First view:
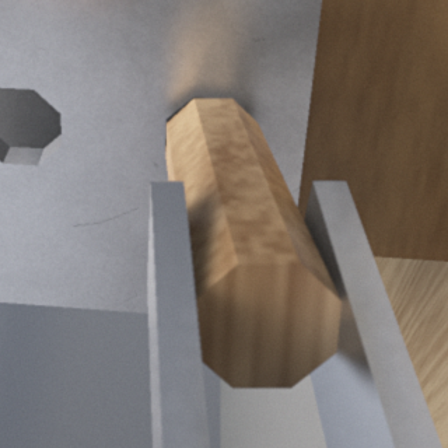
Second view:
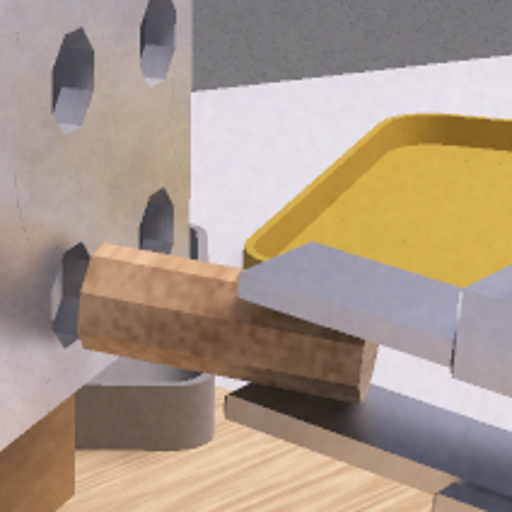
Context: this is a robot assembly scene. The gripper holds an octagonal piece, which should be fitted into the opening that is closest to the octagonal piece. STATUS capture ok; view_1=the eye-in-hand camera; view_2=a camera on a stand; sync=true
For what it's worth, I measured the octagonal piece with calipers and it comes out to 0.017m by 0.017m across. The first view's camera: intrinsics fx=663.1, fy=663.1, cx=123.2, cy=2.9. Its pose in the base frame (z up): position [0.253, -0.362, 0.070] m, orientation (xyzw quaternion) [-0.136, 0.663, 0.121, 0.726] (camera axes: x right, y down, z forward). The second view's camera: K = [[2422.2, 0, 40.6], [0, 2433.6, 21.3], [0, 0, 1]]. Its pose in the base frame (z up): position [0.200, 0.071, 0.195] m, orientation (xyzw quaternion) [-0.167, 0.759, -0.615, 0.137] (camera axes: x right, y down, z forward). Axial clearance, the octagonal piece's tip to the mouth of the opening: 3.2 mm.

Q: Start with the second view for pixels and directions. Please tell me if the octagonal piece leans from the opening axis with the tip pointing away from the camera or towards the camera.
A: towards
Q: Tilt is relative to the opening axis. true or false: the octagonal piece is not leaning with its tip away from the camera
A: true
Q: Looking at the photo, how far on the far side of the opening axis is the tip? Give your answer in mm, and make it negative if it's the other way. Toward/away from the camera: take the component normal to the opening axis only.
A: 1
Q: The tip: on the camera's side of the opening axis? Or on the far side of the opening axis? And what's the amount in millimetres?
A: 1 mm to the far side
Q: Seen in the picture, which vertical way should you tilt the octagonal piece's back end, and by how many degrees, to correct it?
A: Up, 3°
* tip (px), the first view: (211, 141)
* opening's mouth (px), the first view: (210, 137)
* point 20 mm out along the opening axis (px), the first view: (214, 204)
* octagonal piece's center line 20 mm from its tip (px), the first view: (228, 197)
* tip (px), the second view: (93, 295)
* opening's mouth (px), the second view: (73, 295)
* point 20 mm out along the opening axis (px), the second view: (181, 310)
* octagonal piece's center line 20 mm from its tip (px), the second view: (205, 317)
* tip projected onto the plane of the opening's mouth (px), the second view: (76, 293)
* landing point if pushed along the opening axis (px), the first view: (211, 131)
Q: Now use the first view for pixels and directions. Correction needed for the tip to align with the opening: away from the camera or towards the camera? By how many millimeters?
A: 1 mm away
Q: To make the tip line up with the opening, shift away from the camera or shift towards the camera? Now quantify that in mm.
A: 1 mm away
